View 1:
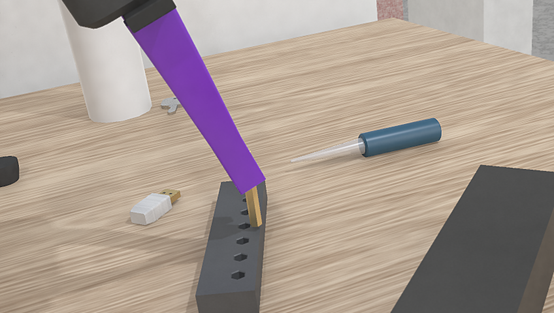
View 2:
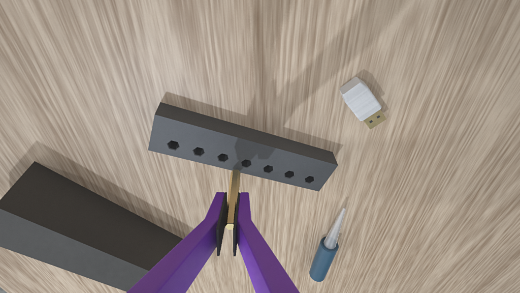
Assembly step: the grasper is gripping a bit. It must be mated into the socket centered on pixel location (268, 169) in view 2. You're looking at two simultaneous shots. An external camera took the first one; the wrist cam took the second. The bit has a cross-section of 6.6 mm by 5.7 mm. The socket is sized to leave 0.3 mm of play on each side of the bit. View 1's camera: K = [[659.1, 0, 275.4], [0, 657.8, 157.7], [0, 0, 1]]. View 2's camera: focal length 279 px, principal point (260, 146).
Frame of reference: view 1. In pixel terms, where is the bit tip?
(256, 224)

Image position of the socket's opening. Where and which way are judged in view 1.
(246, 211)

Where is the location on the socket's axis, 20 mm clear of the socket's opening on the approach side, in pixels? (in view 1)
(241, 180)

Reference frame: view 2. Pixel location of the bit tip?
(235, 172)

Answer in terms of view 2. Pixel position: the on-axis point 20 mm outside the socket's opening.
(271, 191)

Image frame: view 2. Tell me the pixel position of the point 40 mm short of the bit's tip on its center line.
(231, 221)

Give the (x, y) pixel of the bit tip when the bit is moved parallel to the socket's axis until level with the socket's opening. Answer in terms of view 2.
(235, 169)

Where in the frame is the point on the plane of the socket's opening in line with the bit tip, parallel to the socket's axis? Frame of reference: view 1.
(256, 229)

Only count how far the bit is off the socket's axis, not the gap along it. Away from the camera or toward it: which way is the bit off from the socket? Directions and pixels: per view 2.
toward

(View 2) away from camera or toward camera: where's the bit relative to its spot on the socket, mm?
toward camera, 1.6 mm

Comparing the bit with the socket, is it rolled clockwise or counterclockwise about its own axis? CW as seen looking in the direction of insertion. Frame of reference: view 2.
counterclockwise

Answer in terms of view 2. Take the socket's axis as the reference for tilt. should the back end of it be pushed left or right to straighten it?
right

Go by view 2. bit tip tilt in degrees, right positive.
3

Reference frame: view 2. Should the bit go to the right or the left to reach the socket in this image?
The right

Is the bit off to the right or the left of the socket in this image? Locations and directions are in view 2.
The left

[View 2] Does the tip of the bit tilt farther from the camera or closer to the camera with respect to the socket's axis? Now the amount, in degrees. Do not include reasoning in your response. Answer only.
farther, 1°

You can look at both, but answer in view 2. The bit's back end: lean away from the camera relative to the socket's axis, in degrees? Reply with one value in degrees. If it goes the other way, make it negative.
-1

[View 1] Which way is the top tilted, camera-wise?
Toward the camera.

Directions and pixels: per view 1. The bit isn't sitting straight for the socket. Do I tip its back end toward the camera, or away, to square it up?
Away
